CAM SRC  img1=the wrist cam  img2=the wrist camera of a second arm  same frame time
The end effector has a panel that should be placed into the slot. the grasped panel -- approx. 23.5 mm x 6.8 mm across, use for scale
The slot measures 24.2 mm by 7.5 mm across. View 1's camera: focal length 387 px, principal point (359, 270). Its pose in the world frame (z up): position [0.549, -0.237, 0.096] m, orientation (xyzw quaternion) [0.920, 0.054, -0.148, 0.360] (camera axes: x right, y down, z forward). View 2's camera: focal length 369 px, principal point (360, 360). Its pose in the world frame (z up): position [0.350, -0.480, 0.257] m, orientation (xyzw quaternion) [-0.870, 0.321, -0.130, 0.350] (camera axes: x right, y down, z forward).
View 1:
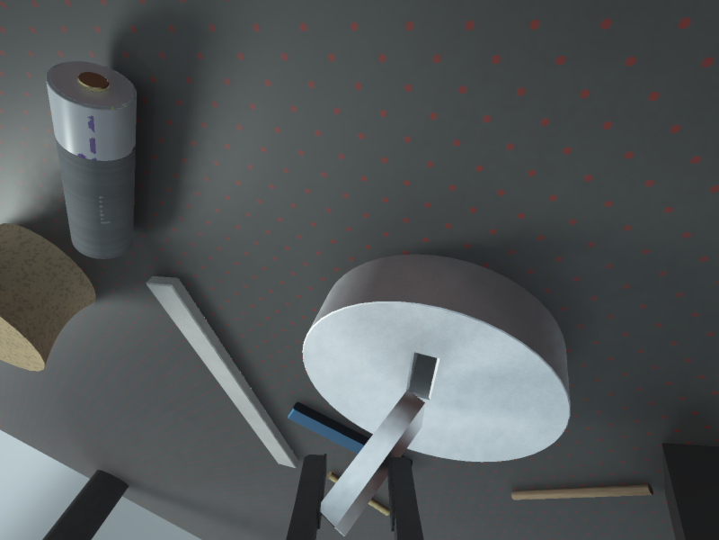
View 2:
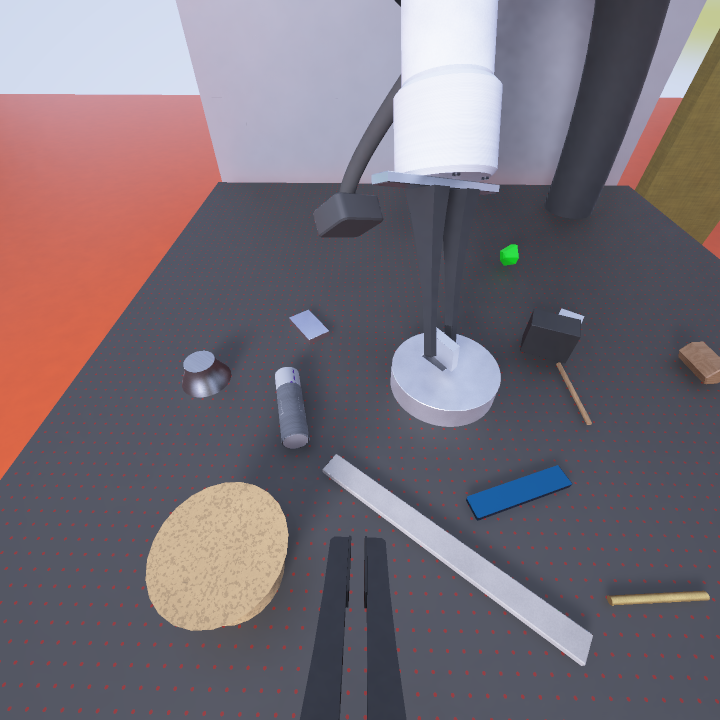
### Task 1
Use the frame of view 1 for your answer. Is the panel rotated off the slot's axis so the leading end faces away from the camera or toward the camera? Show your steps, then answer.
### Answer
If it were straight, the panel would be seen about 62° from end-on
It's seen about 73° from end-on
Its tail end leans 73 - 62 = 11° away from the camera, so its leading end points toward the camera
Answer: toward

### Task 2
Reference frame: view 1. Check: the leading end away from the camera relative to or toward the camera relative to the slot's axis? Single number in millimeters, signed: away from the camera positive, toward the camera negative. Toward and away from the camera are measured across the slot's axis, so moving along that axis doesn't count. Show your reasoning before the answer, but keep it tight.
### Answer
View 1: leading end at (415, 408), slot at (421, 377)
View 2: leading end at (443, 360), slot at (434, 360)
Let g be the gap along the axis, d the offset away from view 1's camera, and s the offset to the right in view 1
s ≈ 0.4 mm
In view 1 it looks 10.6 mm out along the axis: 0.84 g + 0.54 d = 10.6
In view 2 it looks 2.0 mm out along the axis: 0.71 g - 0.4 d + 0.58 s = 2.0
Solving: g = 7.2 mm, d = 8.4 mm
Answer: +8.4

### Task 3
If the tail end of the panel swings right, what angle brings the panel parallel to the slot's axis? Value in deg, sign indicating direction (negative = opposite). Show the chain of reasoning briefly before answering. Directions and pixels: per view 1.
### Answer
Leading end at (415, 408)
30 mm back along its center line: (358, 486)
If it were straight, that would be at (393, 503)
The difference has a component of 38.6 px left
At about 3.47 px/mm, that's 38.6 / 3.47 = 11.1 mm
Its tail end leans asin(11.1 / 30) = 22° that way, so its leading end points right
Answer: +22
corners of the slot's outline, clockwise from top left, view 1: (413, 353), (437, 359), (428, 398), (407, 392)
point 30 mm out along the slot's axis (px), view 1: (400, 466)
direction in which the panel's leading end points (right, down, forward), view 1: [0.64, -0.63, 0.45]
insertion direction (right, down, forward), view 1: [0.31, -0.65, 0.70]
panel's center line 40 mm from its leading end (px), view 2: (444, 340)
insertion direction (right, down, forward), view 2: [0.00, 0.69, 0.72]
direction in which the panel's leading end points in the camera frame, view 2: [0.18, 0.37, 0.91]
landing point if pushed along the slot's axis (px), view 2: (442, 366)
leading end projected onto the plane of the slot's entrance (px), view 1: (419, 390)

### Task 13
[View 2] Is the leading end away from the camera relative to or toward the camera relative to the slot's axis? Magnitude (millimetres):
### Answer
toward, 4.2 mm

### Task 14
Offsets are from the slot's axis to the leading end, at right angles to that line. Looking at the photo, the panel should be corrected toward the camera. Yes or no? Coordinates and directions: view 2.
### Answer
No
